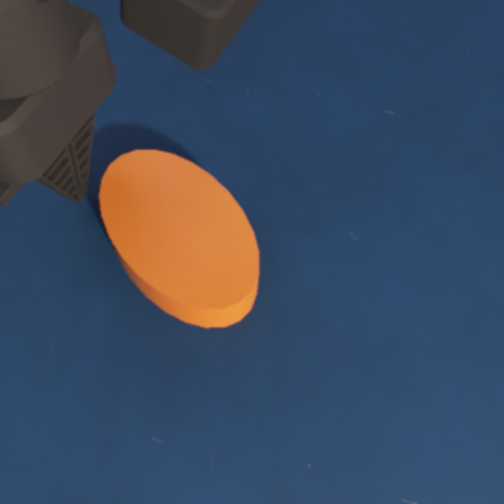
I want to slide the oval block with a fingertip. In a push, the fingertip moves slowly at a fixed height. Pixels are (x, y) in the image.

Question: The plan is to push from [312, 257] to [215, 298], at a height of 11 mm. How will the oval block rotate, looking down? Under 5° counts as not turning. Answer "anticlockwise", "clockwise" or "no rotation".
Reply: clockwise
